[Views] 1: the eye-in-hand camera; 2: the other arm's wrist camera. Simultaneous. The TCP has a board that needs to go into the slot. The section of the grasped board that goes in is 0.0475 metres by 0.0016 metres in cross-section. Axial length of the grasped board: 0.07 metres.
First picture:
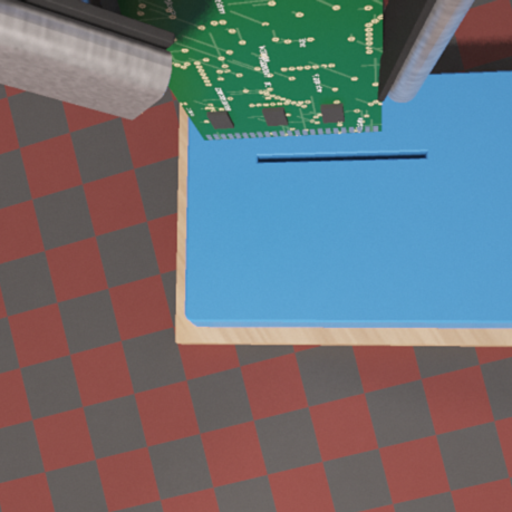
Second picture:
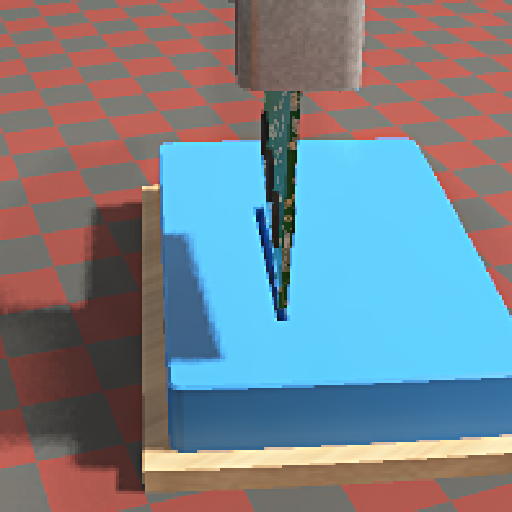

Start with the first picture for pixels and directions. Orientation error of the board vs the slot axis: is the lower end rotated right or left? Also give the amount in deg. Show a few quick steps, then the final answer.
Lower end at (290, 133)
50 mm back along its center line: (258, 35)
If it were straight, that would be at (293, 34)
The difference has a component of 35.5 px left
At about 5.09 px/mm, that's 35.5 / 5.09 = 7.0 mm
Its top leans asin(7.0 / 50) = 8° that way, so its lower end points right
Final answer: Right, 8°
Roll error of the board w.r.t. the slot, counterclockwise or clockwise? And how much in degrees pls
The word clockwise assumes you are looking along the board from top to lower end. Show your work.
Across its lower end, its midline runs from (206, 137) to (380, 128)
Matched to the slot, that would run from (206, 140) to (380, 125)
So it's rolled about 2° clockwise
Final answer: Clockwise, 2°
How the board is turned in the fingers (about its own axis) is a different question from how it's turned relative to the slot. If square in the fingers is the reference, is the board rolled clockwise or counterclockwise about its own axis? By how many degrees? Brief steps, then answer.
Across its lower end, its midline runs from (206, 137) to (380, 128)
Square in the fingers, that would run from (206, 136) to (380, 130)
So it's rolled about 1° counterclockwise
Final answer: Counterclockwise, 1°
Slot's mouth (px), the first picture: (340, 156)
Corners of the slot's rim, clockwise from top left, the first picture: (257, 155), (426, 150), (426, 157), (257, 162)
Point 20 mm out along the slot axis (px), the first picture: (347, 129)
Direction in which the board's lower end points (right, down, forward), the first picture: [0.26, 0.01, 0.97]
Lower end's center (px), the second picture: (273, 229)
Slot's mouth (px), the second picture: (268, 257)
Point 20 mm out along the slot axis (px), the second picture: (271, 175)
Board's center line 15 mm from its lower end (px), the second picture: (276, 166)
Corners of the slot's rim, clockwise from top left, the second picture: (253, 206), (262, 206), (286, 319), (276, 319)
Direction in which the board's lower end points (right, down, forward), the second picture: [0.02, 0.76, 0.65]
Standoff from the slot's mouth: 15.3 mm
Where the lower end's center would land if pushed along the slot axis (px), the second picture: (270, 294)
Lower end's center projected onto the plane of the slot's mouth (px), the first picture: (289, 153)
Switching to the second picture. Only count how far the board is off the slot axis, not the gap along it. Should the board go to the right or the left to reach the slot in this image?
The left
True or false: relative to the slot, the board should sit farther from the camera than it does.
True
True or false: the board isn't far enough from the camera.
True
